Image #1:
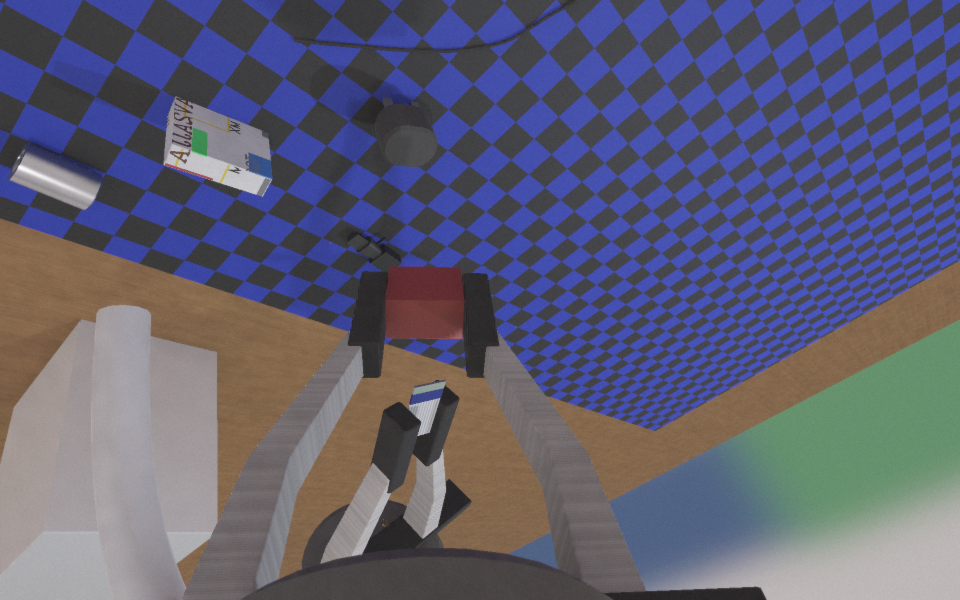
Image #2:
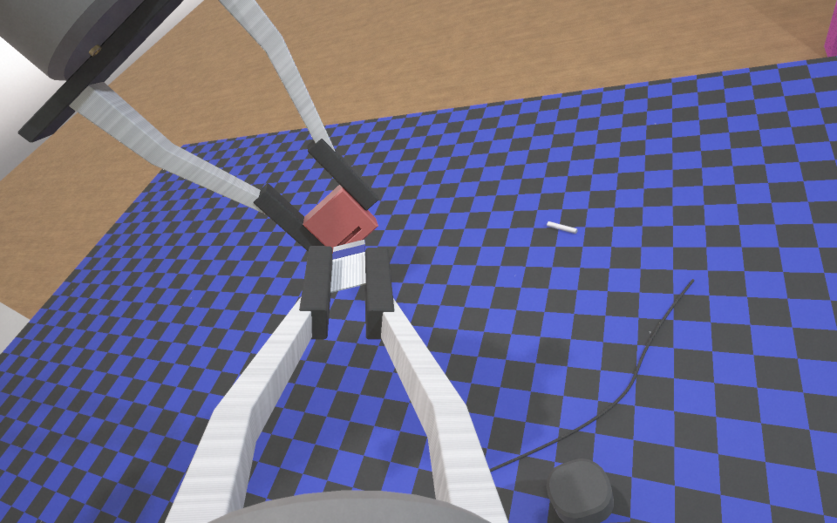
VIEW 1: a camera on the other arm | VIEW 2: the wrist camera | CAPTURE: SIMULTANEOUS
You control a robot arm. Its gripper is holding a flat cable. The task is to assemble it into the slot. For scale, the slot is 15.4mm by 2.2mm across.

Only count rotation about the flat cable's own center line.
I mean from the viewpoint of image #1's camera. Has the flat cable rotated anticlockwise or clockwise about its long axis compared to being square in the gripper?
clockwise
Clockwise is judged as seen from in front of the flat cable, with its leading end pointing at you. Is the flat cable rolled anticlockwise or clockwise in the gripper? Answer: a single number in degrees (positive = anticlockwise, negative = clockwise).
-18.2
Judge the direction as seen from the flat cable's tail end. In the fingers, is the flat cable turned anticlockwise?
yes
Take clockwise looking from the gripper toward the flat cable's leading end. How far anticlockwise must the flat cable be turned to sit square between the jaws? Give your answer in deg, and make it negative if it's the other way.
-18.2
